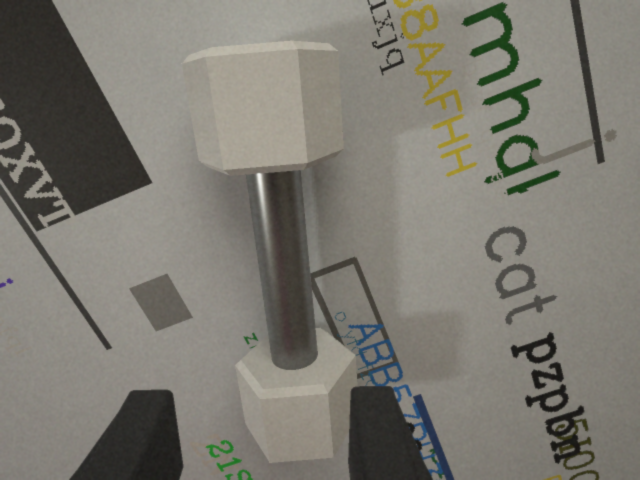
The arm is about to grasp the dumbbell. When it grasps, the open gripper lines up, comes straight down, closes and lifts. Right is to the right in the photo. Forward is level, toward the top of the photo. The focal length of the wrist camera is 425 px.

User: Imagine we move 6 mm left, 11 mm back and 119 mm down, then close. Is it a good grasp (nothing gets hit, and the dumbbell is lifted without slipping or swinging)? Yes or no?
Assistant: Yes

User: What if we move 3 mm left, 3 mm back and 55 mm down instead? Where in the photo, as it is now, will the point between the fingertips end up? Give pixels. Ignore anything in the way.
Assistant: (272, 315)

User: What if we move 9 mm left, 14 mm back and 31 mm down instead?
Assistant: (245, 386)

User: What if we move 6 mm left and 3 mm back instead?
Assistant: (236, 440)

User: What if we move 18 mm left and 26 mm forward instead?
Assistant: (170, 328)

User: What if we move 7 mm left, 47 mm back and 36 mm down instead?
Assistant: (260, 456)
